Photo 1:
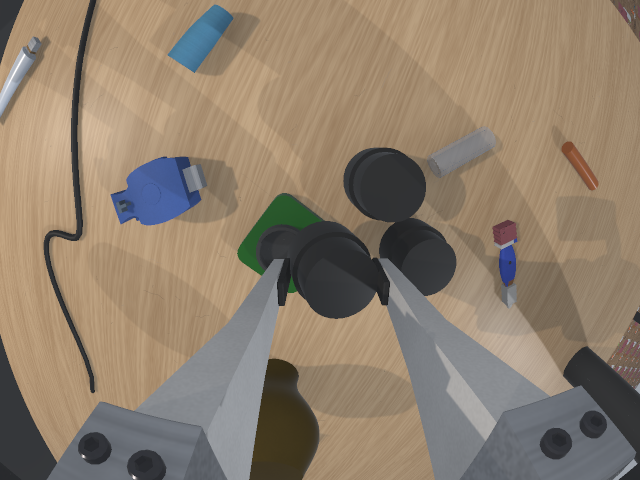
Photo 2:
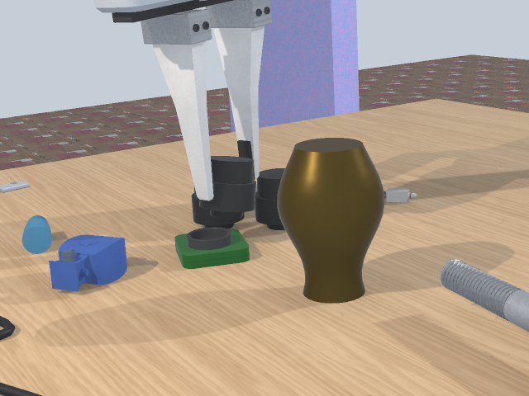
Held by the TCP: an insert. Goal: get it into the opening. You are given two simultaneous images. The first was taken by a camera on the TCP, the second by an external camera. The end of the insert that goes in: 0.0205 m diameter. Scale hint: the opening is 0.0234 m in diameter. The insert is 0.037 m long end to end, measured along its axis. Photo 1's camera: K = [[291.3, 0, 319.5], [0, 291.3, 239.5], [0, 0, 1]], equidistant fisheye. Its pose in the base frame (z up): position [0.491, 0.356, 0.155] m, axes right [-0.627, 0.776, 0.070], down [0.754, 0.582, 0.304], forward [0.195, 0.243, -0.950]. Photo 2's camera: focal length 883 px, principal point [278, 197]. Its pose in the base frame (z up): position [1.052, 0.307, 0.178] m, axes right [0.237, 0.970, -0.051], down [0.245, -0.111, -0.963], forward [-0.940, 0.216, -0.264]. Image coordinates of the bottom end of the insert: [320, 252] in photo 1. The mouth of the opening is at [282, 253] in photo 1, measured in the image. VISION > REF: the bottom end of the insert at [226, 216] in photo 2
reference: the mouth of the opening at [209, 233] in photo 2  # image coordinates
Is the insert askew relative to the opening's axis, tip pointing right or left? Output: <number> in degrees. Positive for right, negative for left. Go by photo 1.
-9
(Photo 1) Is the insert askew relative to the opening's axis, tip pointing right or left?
left
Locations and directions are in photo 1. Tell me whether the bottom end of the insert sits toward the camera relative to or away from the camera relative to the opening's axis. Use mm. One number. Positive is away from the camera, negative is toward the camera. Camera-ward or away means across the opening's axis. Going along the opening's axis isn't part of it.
-2.2
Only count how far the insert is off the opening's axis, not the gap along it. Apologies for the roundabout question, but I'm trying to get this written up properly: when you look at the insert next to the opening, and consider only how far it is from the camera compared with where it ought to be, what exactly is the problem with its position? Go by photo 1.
It's too close to the camera
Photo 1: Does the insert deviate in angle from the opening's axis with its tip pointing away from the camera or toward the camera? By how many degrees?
toward, 1°
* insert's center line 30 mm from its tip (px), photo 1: [338, 278]
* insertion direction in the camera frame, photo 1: [-0.07, -0.30, 0.95]
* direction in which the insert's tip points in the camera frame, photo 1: [-0.23, -0.32, 0.92]
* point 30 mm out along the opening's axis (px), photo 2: [205, 186]
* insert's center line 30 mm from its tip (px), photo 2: [229, 169]
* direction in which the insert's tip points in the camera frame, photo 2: [-0.07, 0.99, 0.15]
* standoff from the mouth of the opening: 5.6 mm
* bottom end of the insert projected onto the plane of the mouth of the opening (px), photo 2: [227, 224]
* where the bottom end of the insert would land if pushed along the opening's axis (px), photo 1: [319, 248]
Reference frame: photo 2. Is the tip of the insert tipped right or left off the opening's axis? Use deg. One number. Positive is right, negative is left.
-7
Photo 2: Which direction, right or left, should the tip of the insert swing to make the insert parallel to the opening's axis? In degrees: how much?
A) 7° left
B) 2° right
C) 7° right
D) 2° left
C
